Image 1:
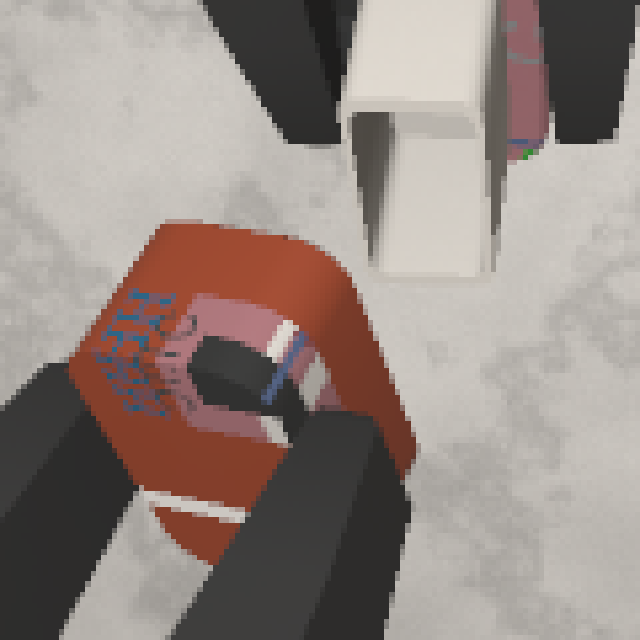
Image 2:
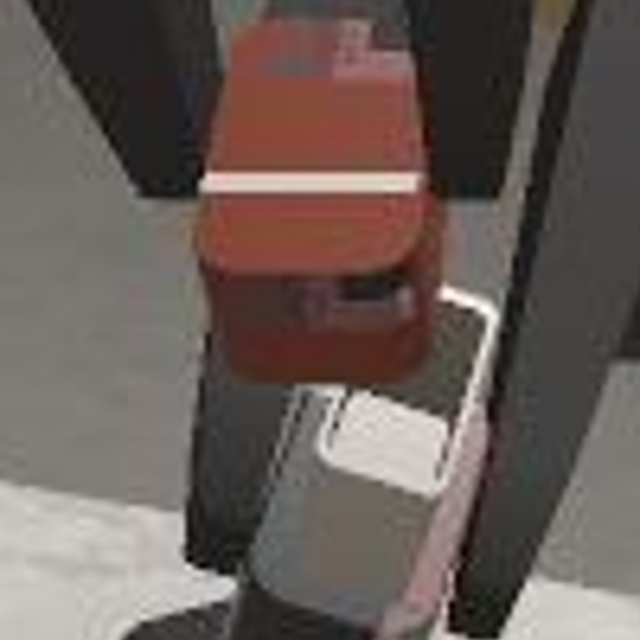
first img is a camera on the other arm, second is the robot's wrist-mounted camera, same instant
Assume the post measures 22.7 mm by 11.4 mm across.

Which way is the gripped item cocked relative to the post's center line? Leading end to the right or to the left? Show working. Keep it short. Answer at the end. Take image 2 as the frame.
Leading end at [340, 255]
10 mm back along its center line: [325, 165]
If it were straight, that would be at [362, 172]
The difference has a component of 37.4 px to the left
At about 13.13 px/mm, that's 37.4 / 13.13 = 2.8 mm
Its rear end leans asin(2.8 / 10) = 16° that way, so its leading end points to the right
Answer: Right
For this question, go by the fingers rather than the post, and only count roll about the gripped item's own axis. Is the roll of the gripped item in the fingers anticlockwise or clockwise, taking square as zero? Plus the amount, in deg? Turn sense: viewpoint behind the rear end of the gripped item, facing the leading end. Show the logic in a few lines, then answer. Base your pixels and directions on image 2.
Across its leading end, its midline runs from [237, 254] to [444, 256]
Square in the fingers, that would run from [237, 254] to [444, 256]
So it's rolled about 0°
Answer: 0 degrees
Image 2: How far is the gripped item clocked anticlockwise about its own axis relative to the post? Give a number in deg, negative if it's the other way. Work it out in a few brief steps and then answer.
Across its leading end, its midline runs from [237, 254] to [444, 256]
Matched to the post, that would run from [240, 242] to [441, 268]
So it's rolled about 9° anticlockwise
Answer: 9
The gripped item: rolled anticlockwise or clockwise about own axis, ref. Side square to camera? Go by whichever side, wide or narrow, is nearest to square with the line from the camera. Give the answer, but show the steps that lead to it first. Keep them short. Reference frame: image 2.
Across its leading end, its midline runs from [237, 254] to [444, 256]
Square to the camera, that would run from [236, 271] to [443, 239]
So it's rolled about 13° clockwise
Answer: Clockwise
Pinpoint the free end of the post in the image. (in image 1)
[420, 197]
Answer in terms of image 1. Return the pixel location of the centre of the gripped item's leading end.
[293, 347]
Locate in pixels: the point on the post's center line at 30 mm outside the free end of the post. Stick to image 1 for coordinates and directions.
[374, 505]
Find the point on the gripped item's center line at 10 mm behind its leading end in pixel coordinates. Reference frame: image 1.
[235, 448]
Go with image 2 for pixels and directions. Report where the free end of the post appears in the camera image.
[410, 378]
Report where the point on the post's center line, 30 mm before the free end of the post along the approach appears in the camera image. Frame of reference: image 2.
[488, 144]
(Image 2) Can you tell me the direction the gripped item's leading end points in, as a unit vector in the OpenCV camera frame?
[0.01, 0.65, 0.76]
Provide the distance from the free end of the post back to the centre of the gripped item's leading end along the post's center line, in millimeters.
14.6
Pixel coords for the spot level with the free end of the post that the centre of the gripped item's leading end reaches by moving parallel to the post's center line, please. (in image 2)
[311, 363]
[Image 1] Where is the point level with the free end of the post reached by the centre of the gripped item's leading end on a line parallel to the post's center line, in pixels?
[320, 209]
